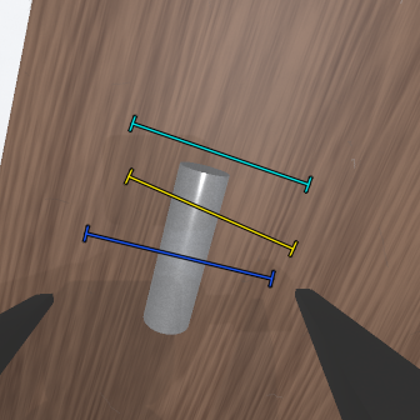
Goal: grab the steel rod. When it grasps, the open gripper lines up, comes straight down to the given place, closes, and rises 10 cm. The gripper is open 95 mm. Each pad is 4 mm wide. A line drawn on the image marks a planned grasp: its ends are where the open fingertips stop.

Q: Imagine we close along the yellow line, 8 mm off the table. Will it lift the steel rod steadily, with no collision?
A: Yes
